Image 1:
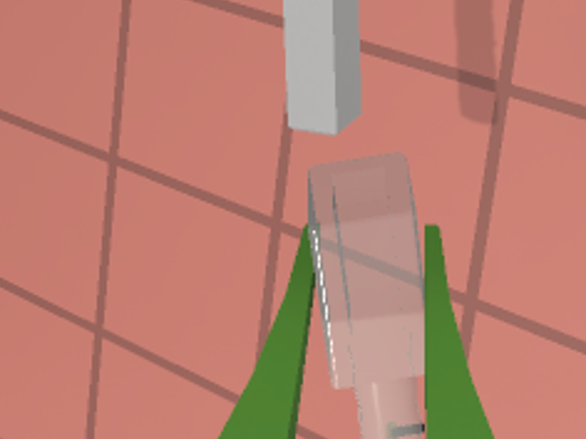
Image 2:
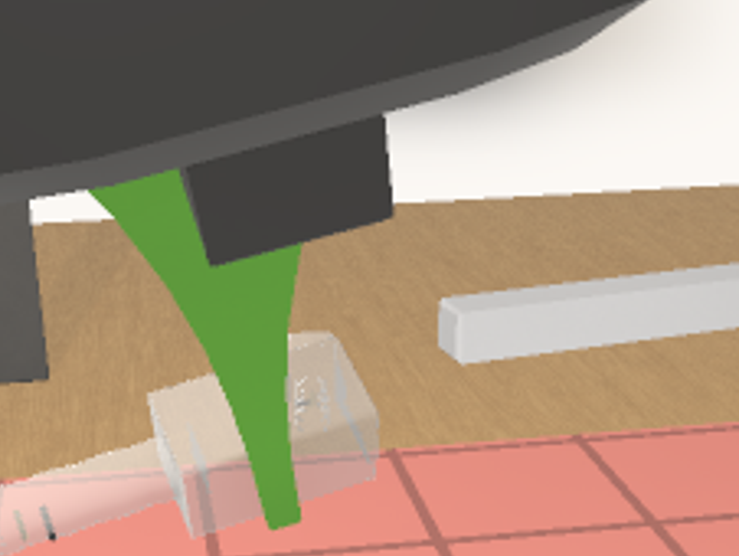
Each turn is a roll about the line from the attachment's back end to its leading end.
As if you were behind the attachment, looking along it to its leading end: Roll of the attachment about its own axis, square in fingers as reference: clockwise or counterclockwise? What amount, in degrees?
Clockwise, 6°
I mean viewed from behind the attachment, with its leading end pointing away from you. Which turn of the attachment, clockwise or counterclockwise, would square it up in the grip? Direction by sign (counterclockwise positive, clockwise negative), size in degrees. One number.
+6
